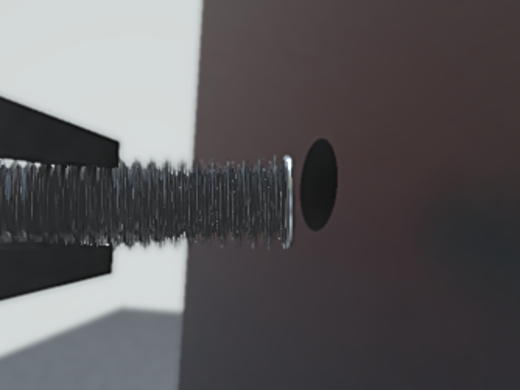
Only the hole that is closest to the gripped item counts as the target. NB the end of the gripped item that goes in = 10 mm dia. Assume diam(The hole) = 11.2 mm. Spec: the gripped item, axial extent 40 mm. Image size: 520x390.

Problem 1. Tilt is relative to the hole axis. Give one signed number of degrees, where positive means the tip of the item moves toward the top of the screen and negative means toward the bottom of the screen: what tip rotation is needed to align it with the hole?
-5
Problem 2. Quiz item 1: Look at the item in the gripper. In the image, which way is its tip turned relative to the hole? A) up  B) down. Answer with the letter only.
A
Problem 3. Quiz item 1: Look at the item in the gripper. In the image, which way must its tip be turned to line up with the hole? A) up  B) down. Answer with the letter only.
B
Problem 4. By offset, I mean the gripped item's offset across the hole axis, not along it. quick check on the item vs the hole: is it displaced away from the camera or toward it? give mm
toward the camera, 16.0 mm
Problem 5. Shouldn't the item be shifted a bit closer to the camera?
No
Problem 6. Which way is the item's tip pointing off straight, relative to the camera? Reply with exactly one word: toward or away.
toward
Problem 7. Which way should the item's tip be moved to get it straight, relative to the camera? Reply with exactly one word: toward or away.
away
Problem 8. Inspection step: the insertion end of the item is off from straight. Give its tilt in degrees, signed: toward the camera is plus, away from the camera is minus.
19°
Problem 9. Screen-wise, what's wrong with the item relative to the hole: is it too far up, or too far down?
It's too far down on the screen.
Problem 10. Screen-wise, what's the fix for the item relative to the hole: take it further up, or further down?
Take it further up on the screen.
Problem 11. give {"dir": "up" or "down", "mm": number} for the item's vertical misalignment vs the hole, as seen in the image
{"dir": "down", "mm": 2.0}
